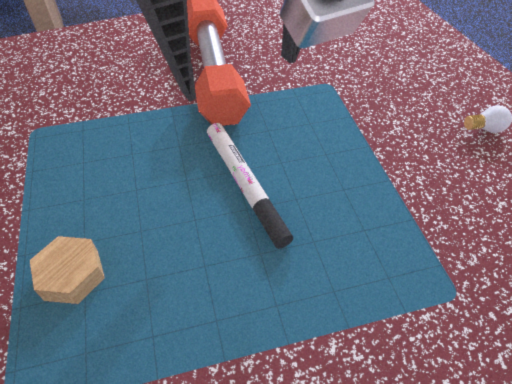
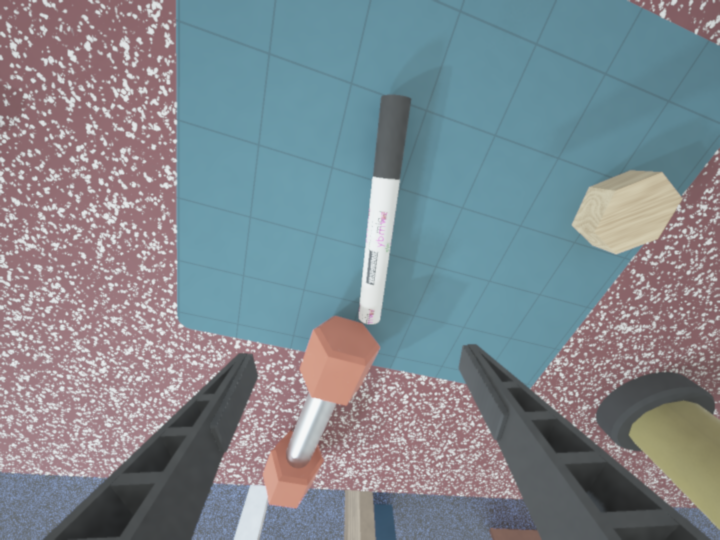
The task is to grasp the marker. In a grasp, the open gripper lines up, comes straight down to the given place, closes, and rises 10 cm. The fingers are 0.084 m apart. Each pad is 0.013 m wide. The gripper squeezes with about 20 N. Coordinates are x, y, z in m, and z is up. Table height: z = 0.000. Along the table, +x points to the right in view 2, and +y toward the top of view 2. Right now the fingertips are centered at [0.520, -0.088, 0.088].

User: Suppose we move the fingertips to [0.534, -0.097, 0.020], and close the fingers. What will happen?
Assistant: The fingers miss it, and close on air.

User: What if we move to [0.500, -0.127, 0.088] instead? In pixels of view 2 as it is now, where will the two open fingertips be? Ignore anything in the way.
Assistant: [226, 426] and [404, 419]

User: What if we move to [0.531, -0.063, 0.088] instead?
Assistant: [274, 313] and [500, 305]

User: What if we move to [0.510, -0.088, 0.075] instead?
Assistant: [243, 343] and [427, 336]

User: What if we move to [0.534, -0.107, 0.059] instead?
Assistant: [305, 350] and [458, 344]

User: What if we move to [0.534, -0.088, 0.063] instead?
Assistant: [301, 326] and [467, 320]

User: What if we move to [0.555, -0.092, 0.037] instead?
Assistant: [344, 304] and [483, 299]

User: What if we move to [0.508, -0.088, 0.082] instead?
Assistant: [231, 354] and [426, 347]
